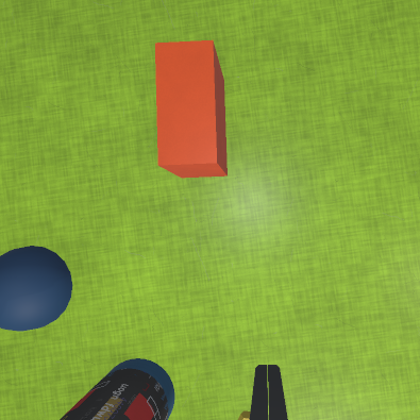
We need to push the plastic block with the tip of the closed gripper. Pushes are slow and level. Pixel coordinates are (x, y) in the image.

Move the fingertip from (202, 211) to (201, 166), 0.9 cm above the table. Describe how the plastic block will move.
It slides along with almost no turn.
